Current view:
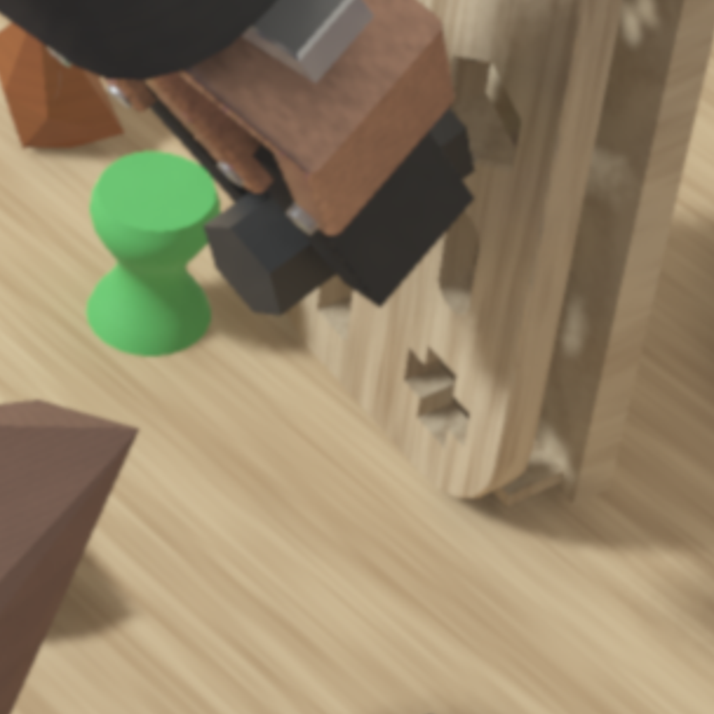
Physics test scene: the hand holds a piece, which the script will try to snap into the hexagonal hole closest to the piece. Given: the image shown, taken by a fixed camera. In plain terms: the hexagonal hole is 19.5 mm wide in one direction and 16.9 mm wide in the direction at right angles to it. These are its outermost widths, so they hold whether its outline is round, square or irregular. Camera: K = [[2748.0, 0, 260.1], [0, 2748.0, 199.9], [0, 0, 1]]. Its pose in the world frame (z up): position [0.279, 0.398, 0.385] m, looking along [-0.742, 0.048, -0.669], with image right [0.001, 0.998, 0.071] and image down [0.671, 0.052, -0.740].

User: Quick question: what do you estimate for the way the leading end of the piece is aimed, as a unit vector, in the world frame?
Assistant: [-0.64, 0.74, 0.21]
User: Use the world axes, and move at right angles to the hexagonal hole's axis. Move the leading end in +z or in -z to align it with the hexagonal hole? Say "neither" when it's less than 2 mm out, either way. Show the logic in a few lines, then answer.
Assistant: Move down in the image ≈ 0.5 mm, along [0.63, 0.40, -0.67]
Move away from the camera ≈ -0.1 mm, along [-0.56, -0.36, -0.74]
z: 0.5 × -0.67 + -0.1 × -0.74 = -0.3 mm
Answer: neither
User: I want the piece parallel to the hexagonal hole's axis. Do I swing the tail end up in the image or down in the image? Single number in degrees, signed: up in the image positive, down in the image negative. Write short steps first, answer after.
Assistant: Leading end at [436, 127]
30 mm back along its center line: [291, 234]
If it were straight, that would be at [275, 189]
The difference has a component of 47.8 px down in the image
At about 6.63 px/mm, that's 47.8 / 6.63 = 7.2 mm
Its tail end leans asin(7.2 / 30) = 14° that way, so its leading end points up in the image
Answer: 14
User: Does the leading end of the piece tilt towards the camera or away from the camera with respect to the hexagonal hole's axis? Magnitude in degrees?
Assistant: Towards, 4 deg
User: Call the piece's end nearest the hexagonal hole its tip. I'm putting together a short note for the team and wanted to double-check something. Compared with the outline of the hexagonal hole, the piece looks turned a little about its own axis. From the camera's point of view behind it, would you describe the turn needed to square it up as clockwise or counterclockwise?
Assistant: Clockwise
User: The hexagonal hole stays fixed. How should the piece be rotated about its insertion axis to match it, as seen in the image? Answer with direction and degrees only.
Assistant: clockwise 8 degrees
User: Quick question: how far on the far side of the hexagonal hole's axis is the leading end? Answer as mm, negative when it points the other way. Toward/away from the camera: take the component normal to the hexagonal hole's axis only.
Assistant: 0.1
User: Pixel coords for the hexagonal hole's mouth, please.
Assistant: [482, 113]
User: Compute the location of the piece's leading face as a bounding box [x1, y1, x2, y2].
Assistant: [399, 84, 474, 171]
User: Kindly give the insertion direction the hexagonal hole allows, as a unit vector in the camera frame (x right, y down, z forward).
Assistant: [0.84, -0.32, 0.44]
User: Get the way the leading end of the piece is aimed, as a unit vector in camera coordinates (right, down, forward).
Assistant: [0.75, -0.55, 0.37]
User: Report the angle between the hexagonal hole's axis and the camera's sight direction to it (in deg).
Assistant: 59 deg
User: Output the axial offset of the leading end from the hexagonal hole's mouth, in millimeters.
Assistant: 8.7 mm
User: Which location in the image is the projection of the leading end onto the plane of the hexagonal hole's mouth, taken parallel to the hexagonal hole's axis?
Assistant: [481, 110]
